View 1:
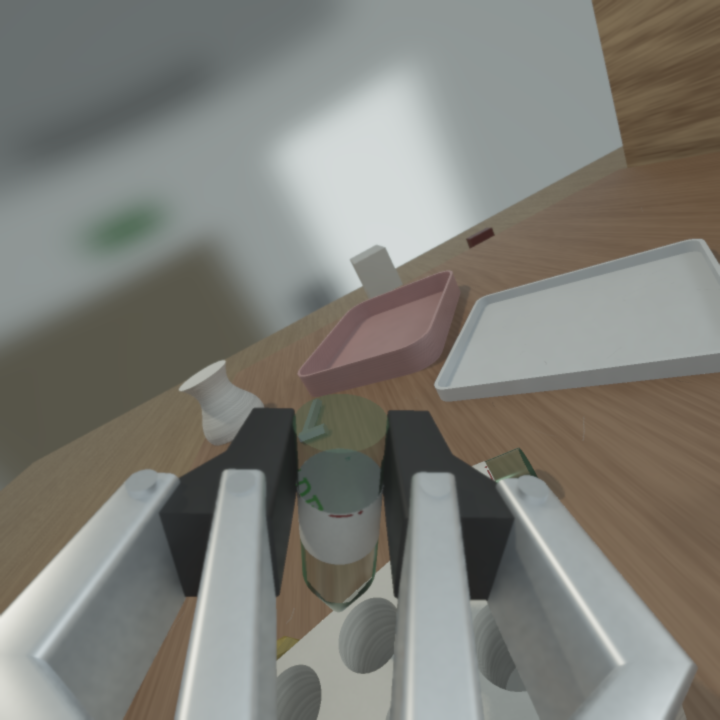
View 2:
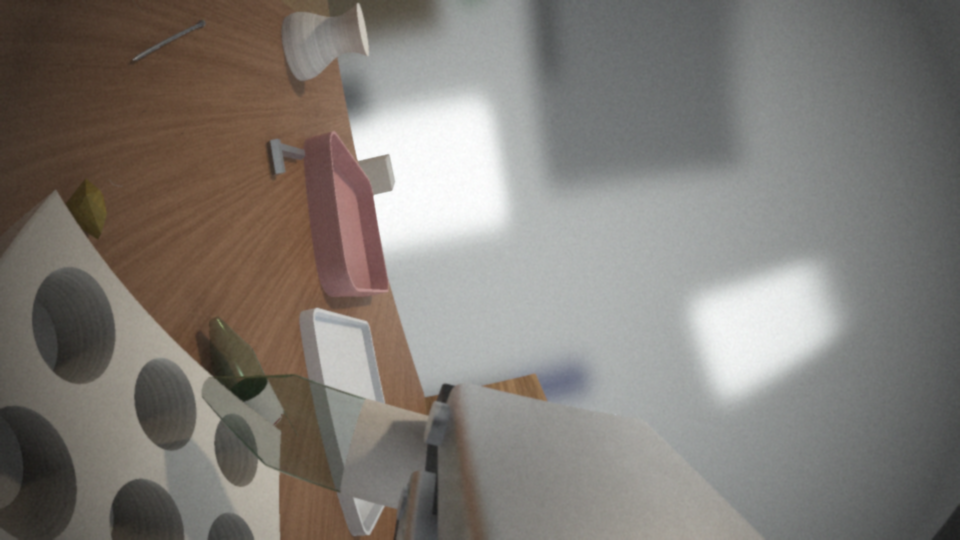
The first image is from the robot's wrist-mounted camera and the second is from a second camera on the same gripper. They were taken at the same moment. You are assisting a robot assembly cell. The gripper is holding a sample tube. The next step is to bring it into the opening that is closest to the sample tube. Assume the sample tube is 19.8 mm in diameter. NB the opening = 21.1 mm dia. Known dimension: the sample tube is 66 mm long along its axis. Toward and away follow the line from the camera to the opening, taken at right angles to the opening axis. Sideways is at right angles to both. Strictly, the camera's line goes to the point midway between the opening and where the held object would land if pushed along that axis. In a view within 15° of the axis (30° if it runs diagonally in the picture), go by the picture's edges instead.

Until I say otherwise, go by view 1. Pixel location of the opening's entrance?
x=369, y=632

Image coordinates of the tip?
x=338, y=603

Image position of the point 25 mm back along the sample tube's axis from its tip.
x=339, y=547

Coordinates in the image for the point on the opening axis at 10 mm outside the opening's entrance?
x=354, y=612

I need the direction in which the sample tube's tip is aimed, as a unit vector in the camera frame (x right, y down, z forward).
[-0.02, 0.88, 0.47]

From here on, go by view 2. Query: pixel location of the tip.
x=207, y=387

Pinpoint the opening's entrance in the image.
x=167, y=404

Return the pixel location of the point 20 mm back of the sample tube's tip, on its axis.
x=291, y=424

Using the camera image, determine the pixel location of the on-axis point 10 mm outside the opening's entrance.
x=196, y=401

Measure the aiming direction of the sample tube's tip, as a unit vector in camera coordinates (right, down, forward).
[-0.95, -0.30, -0.14]

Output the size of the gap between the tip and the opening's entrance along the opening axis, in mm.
14.6

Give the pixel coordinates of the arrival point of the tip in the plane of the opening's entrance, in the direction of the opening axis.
x=163, y=392

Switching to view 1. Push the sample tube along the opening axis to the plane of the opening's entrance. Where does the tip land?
x=361, y=632

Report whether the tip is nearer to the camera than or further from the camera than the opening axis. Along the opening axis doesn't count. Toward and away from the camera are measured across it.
further

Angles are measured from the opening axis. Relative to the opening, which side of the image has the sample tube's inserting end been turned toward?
Left

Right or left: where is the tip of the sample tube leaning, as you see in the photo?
left

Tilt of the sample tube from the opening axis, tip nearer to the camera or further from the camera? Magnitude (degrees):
22 deg further

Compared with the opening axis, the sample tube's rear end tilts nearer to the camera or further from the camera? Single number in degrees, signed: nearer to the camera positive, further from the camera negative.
22

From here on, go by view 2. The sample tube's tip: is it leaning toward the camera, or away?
toward

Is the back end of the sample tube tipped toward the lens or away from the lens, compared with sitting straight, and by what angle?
Away from the lens, 11°
